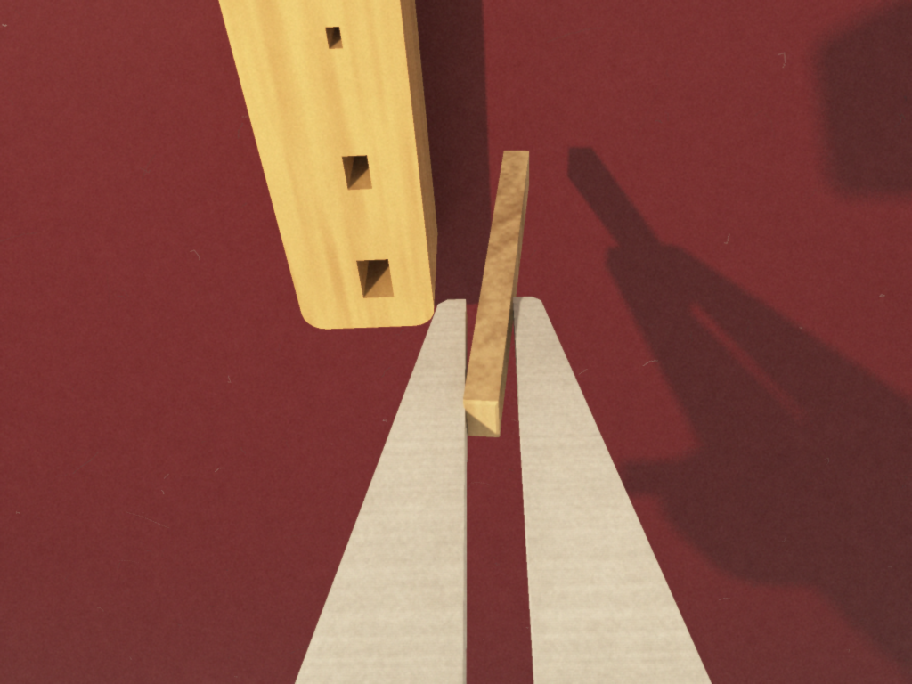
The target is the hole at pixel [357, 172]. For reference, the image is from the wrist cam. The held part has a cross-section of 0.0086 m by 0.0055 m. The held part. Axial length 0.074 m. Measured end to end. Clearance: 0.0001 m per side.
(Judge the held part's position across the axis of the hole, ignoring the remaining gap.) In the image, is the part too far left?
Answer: No
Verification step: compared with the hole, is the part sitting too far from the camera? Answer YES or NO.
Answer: NO
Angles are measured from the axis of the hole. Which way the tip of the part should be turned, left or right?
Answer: It should be turned to the left.
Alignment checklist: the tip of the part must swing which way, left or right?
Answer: left
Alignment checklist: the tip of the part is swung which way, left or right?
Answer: right
